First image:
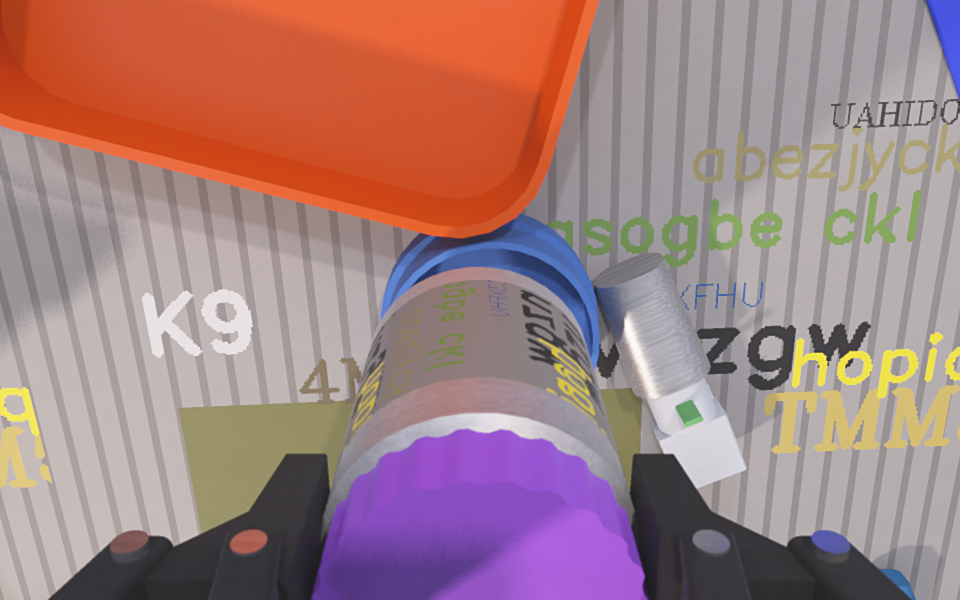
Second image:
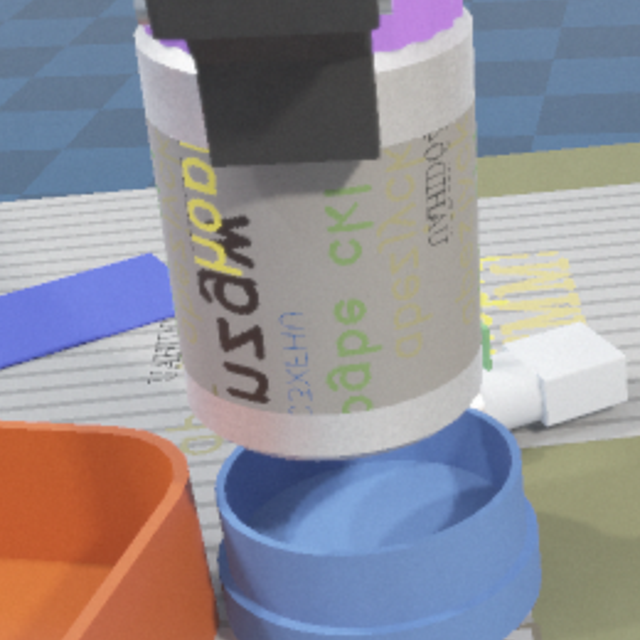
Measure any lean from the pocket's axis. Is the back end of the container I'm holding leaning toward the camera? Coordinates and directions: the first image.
No.
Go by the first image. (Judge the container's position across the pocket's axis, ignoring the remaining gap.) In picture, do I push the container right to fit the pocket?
Yes
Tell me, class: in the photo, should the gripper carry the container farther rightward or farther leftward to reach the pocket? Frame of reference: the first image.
It should carry it farther rightward.
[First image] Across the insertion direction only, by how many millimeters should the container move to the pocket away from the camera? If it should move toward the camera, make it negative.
+3.3 mm
